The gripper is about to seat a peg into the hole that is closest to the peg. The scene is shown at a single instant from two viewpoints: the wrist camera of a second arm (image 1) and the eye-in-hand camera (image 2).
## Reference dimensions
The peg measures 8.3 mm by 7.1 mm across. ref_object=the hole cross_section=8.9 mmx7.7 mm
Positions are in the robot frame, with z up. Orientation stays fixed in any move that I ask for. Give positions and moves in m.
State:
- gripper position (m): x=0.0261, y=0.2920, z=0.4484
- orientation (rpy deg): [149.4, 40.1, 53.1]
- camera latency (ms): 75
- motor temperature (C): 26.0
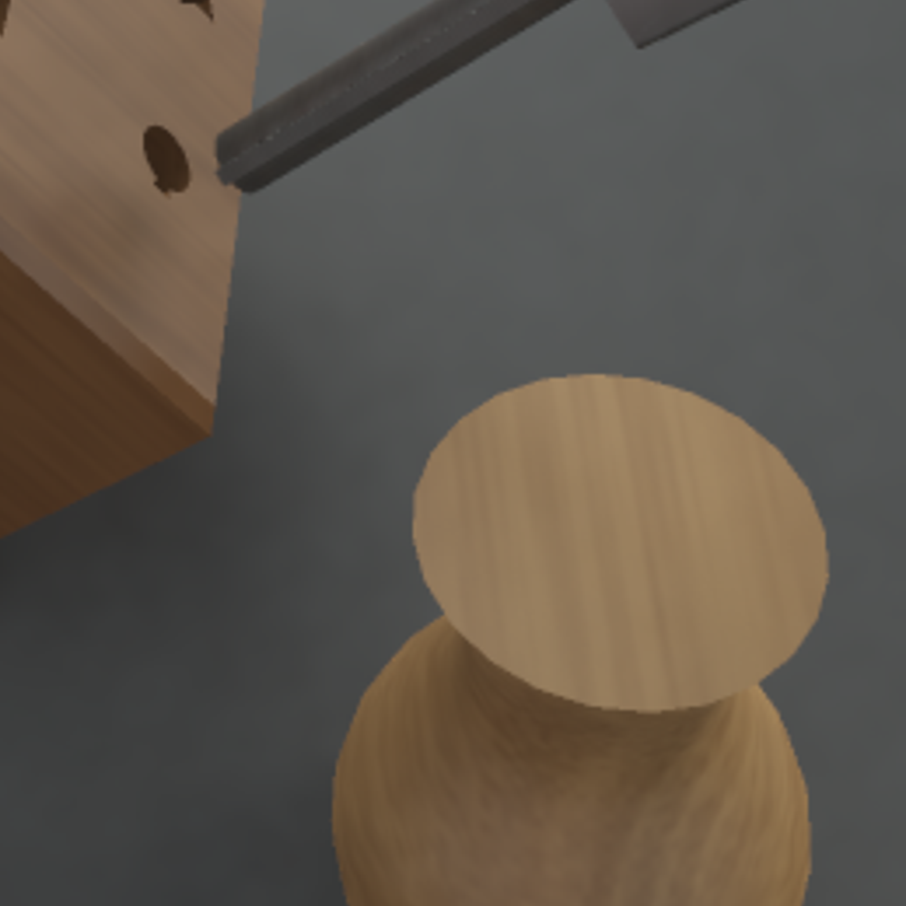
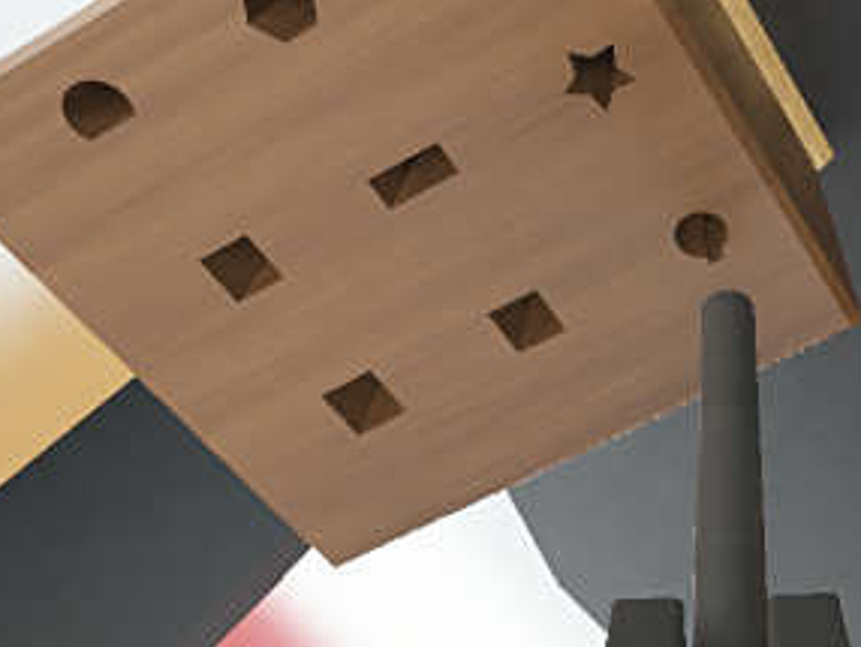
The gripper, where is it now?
x=0.0261, y=0.2920, z=0.4484
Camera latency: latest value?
75 ms
